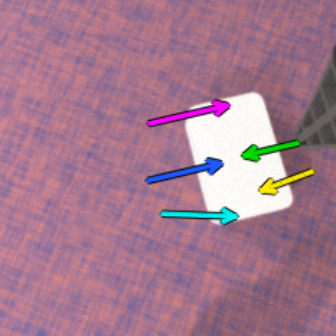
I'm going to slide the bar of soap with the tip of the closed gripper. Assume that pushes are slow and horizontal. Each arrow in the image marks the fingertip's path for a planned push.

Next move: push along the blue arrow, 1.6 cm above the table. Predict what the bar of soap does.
It slides along with almost no turn.
